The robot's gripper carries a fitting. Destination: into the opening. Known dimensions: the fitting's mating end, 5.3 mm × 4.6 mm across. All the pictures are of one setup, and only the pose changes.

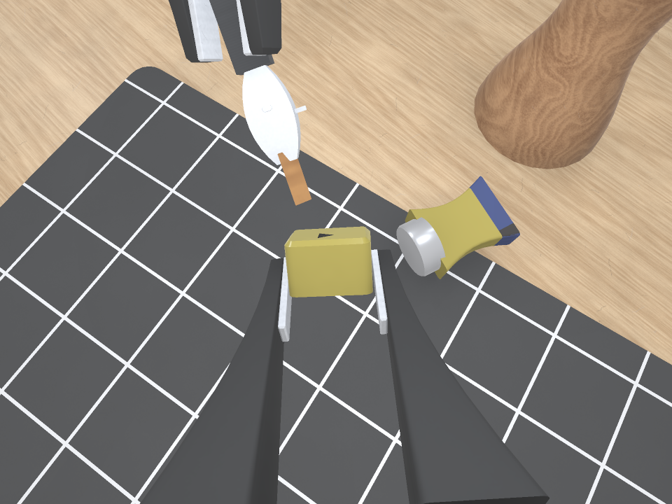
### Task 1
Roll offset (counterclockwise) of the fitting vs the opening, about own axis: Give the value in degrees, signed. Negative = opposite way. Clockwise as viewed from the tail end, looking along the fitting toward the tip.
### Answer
-2

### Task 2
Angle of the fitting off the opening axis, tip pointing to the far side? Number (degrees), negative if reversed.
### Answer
2
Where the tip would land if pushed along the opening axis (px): (305, 241)

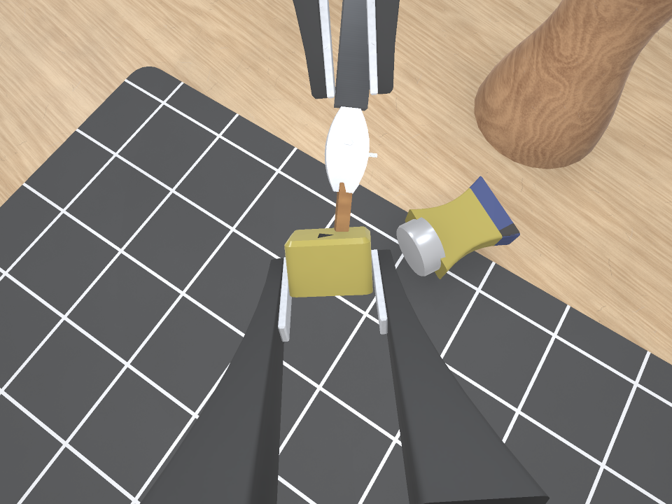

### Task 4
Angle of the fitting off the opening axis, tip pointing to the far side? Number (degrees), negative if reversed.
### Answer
-6
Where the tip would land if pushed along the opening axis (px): (339, 232)

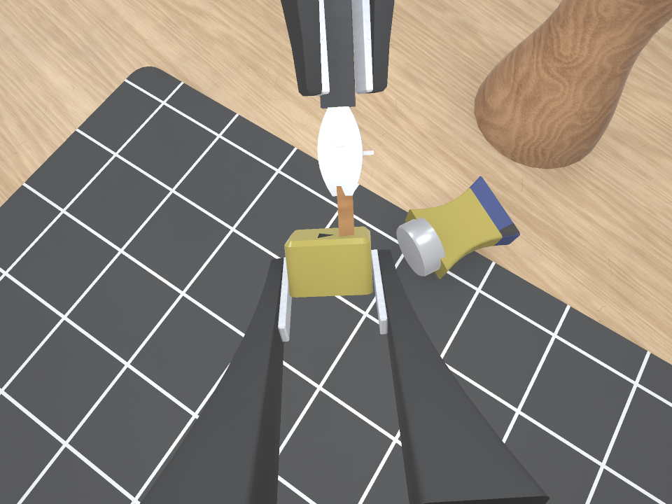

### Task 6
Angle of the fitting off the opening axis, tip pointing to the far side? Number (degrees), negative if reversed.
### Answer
-1
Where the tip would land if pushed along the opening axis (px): (344, 235)

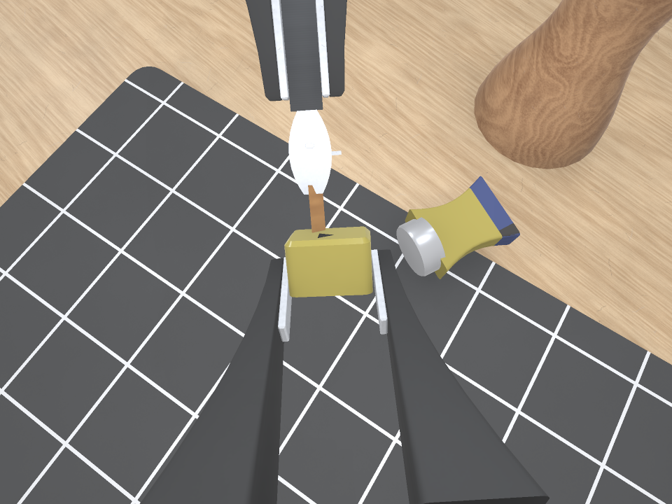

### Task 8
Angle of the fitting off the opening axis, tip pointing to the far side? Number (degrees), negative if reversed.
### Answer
0
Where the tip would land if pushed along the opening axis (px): (316, 231)

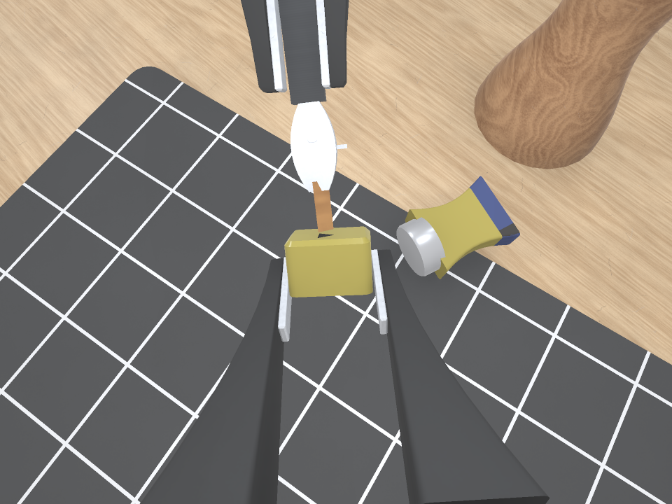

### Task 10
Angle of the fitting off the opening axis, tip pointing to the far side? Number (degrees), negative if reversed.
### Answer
-1
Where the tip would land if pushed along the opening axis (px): (324, 236)

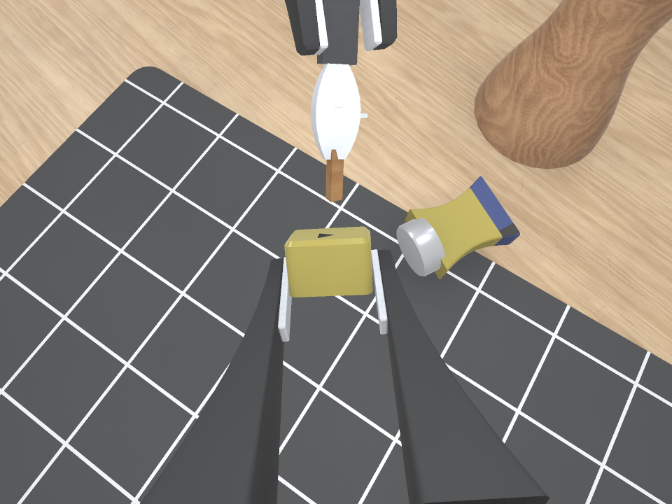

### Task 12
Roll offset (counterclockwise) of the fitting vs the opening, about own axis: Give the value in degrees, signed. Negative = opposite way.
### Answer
22

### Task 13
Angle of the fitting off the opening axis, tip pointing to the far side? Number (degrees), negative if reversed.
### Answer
4
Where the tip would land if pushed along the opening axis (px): (335, 236)

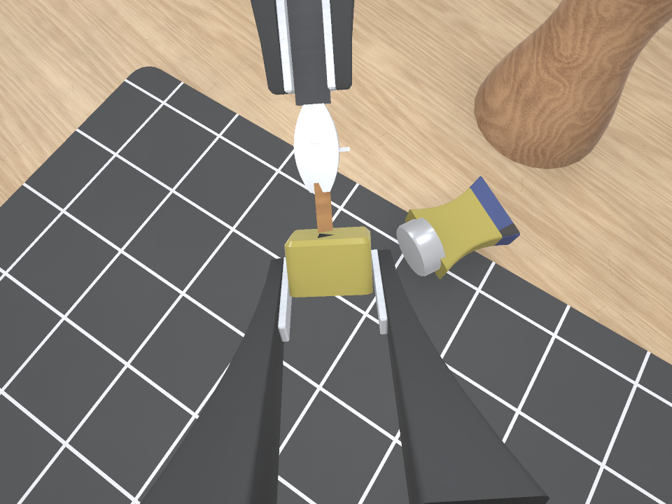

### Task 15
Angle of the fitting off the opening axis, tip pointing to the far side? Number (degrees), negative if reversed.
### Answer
0
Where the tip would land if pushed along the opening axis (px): (323, 235)

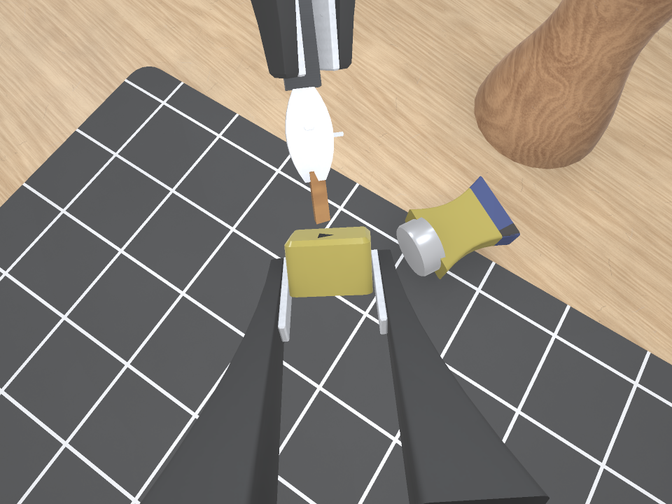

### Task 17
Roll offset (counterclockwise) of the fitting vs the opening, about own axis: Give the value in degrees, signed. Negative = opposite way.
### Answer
13

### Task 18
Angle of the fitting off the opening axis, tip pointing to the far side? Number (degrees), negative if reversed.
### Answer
1
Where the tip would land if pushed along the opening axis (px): (321, 239)
